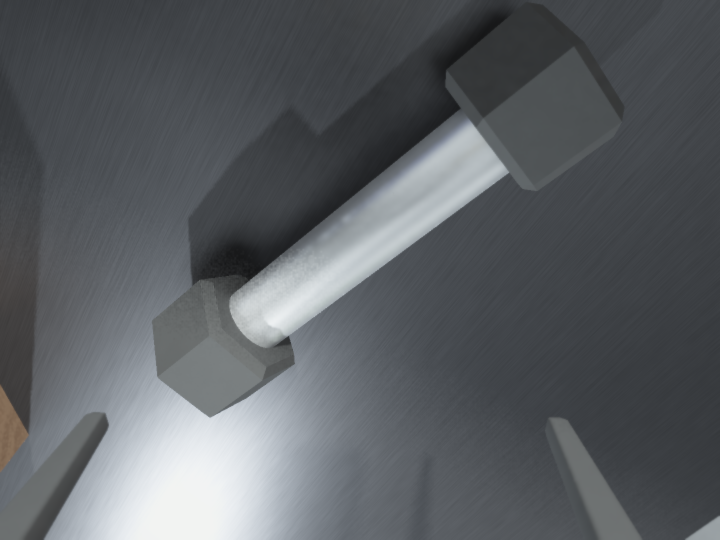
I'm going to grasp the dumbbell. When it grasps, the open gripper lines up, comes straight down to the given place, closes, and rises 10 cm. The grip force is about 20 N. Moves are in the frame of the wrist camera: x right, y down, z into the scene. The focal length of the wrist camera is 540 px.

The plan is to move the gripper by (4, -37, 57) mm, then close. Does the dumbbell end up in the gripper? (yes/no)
no

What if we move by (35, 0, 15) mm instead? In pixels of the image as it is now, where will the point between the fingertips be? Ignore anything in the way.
(479, 404)

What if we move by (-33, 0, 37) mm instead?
(212, 383)
